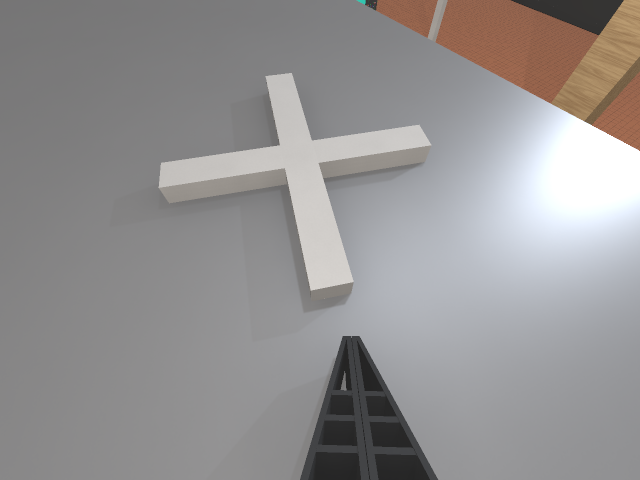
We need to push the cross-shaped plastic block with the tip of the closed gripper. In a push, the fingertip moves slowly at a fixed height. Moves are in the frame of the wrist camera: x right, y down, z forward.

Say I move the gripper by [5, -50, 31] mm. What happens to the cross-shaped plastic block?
It slides, and turns counterclockwise by about 10° (seen from above).

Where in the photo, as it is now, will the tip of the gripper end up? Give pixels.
[354, 220]

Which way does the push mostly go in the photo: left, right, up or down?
up

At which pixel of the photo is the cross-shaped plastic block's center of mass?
[299, 162]

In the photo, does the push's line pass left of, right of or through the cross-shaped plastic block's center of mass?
Right of it
